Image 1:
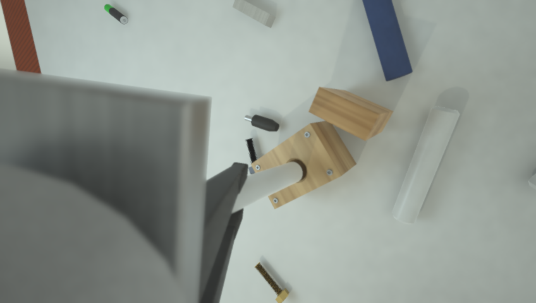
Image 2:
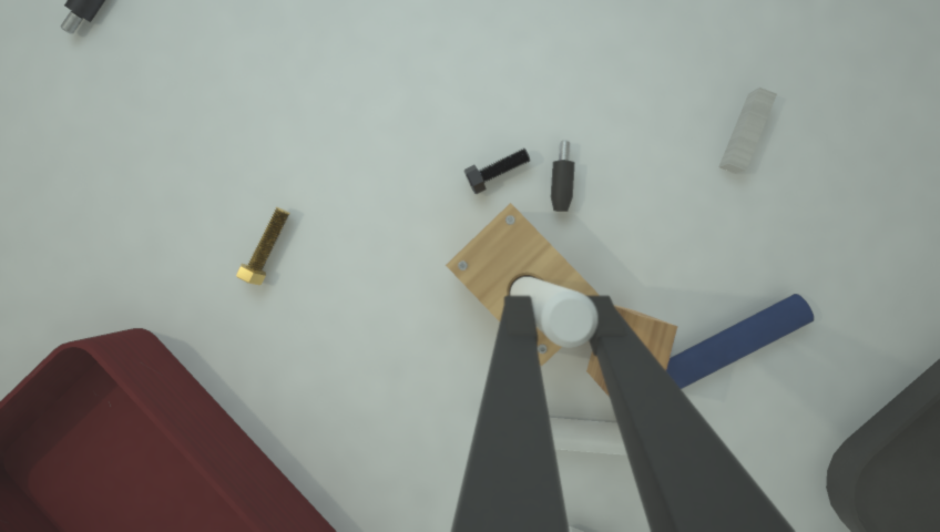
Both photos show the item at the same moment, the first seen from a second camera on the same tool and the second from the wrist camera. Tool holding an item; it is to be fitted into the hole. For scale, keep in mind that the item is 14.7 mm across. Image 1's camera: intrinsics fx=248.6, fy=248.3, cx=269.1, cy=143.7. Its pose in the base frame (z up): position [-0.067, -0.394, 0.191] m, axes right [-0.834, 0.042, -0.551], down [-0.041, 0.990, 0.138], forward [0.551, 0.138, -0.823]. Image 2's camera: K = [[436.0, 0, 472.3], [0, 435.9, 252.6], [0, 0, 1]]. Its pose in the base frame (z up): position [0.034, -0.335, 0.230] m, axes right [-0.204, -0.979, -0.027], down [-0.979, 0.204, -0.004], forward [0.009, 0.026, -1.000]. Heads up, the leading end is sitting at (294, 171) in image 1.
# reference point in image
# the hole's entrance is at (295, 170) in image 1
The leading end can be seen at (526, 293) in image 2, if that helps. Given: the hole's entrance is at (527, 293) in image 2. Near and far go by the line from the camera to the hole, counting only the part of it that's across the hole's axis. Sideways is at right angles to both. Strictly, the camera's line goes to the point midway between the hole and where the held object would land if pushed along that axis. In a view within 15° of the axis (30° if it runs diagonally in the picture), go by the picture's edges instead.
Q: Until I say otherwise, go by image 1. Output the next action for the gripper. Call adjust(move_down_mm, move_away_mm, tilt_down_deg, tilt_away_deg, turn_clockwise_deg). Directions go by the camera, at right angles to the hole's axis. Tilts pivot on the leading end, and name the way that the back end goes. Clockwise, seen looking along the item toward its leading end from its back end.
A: adjust(-0.3, -0.3, 2, 2, 0)
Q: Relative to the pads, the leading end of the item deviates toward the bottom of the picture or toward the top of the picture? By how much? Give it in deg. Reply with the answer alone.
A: 3° down
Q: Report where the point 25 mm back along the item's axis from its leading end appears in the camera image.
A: (275, 179)
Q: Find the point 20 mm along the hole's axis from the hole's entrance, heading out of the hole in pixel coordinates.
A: (281, 177)
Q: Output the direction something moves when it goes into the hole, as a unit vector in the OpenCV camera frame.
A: [0.55, -0.14, 0.82]
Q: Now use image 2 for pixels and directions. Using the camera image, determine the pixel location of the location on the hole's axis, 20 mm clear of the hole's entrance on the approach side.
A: (532, 297)
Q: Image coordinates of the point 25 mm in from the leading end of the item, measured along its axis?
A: (536, 299)
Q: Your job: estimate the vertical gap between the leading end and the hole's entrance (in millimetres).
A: 2
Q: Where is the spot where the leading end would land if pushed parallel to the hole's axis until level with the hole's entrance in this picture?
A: (526, 293)
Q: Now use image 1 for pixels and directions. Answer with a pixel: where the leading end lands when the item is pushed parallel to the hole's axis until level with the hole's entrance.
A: (295, 171)
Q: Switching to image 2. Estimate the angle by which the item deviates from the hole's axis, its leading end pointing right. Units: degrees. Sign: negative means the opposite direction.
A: -3
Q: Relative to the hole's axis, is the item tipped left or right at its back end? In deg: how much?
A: 3° right
